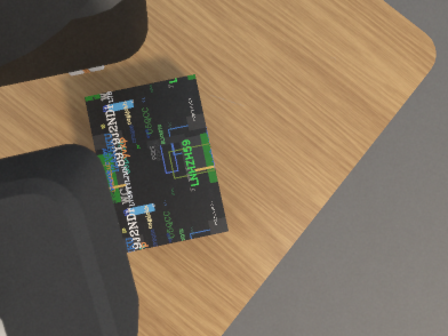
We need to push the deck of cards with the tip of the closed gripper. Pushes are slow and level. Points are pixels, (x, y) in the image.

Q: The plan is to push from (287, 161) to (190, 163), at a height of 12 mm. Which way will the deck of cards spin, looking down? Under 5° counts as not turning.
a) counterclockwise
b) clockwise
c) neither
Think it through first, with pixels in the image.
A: In the image, it goes mostly left.
The center of mass is at (156, 163).
The push's line passes through the center of mass.
Pushing left, through the center of mass, slides it with almost no turn.
Answer: c
